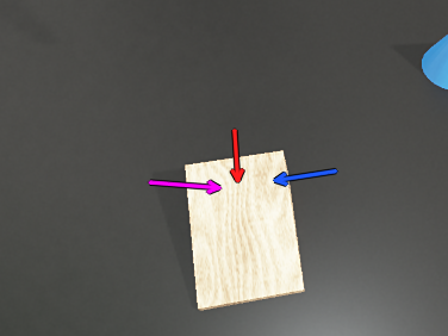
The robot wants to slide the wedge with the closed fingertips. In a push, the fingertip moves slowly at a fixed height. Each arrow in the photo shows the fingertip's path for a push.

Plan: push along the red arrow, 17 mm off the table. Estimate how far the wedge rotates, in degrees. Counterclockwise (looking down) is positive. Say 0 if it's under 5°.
0
